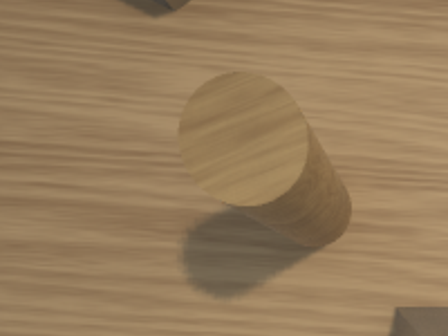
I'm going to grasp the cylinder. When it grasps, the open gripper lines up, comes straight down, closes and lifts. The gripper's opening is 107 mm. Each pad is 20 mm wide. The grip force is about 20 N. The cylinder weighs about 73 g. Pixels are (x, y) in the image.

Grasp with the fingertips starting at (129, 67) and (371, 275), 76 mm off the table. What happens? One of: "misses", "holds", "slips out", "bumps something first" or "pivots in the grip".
holds
